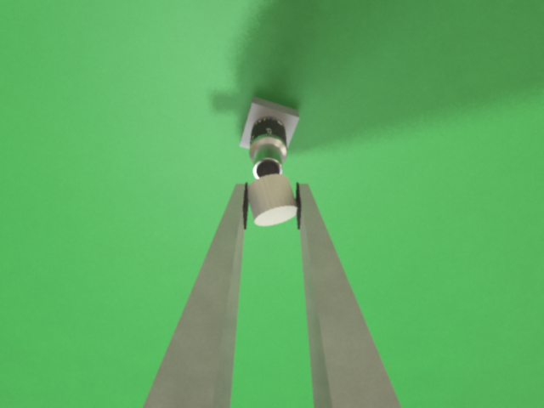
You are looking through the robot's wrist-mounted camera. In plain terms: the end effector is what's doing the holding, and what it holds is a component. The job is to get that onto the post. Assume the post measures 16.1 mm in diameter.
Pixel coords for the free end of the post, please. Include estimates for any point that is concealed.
(267, 171)
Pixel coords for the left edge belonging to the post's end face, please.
(253, 171)
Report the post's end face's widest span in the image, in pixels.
30
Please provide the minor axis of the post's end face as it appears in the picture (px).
25
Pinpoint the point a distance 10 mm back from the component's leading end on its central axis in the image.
(272, 203)
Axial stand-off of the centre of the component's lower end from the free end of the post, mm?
16.3 mm
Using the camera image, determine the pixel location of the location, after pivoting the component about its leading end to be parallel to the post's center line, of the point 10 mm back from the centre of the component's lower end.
(267, 197)
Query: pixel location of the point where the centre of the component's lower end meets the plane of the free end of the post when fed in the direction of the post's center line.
(267, 168)
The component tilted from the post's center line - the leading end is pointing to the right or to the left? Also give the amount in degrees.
16° left
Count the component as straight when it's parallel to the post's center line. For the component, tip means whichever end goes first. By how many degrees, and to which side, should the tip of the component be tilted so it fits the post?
16° to the right
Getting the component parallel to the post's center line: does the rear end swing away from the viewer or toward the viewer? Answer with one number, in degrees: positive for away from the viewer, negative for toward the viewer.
-29
